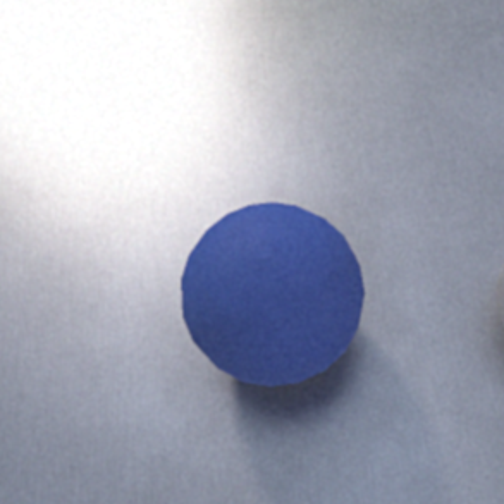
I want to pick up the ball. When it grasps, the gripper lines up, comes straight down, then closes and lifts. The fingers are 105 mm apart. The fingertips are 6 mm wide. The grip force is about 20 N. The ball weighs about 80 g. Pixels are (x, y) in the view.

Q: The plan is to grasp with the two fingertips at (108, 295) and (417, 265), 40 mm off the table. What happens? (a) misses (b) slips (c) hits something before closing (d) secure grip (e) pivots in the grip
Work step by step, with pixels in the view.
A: Way in: clear.
The fingers overlap it by 24 mm from their tips.
Width at the pads: 60 mm
Once gripped, the pads press on it about 10° from head-on.
Weight: about 80 g
Center of mass: (273, 294), 2 mm horizontally from the middle of where it's gripped
The pads can hold that.
Answer: d
